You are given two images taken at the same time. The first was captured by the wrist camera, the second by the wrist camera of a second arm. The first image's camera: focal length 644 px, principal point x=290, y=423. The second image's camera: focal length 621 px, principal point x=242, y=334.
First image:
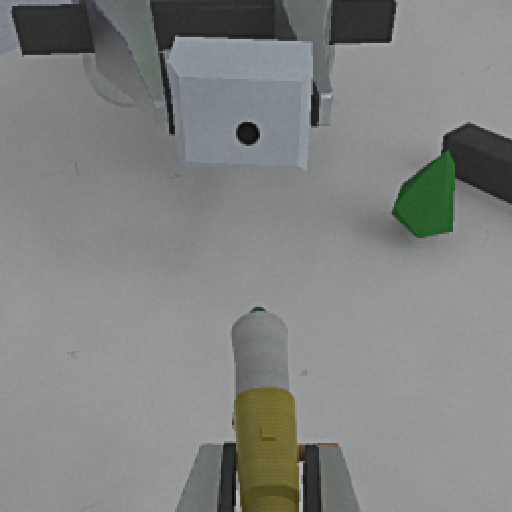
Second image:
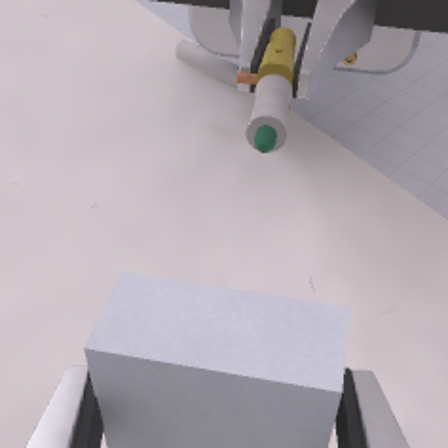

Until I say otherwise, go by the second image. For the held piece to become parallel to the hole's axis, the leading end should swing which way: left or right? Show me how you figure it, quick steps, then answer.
Leading end at x=263, y=148
50 mm back along its center line: x=282, y=46
If it were straight, that would be at x=294, y=51
The difference has a component of 13.4 px left
At about 3.75 px/mm, that's 13.4 / 3.75 = 3.6 mm
Its tail end leans asin(3.6 / 50) = 4° that way, so its leading end points right
Answer: left
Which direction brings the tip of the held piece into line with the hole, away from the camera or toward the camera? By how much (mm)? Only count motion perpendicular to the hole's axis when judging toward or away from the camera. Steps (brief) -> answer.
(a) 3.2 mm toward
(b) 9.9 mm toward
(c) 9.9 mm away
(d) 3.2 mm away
The second image: leading end at x=263, y=148, hole at x=225, y=344
The first image: leading end at x=258, y=312, hole at x=248, y=133
Let g be the gap along the axis, d the offset away from the second image's camera, and s the offset to the right in the second image
s ≈ -3.5 mm
In the second image it looks 42.8 mm out along the axis: 0.76 g - 0.65 d - 0.02 s = 42.8
In the first image it looks 26.6 mm out along the axis: 0.42 g + 0.87 d + 0.26 s = 26.6
Solving: g = 58.9 mm, d = 3.2 mm
Answer: a
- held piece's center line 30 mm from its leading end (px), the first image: x=266, y=452
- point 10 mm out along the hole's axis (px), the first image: x=246, y=155
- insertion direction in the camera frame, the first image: [0.00, -0.75, 0.66]
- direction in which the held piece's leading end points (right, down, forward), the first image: [-0.07, -0.74, 0.67]
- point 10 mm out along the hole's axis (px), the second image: x=238, y=298
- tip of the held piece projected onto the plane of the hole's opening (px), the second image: x=199, y=350
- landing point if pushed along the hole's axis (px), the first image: x=265, y=145
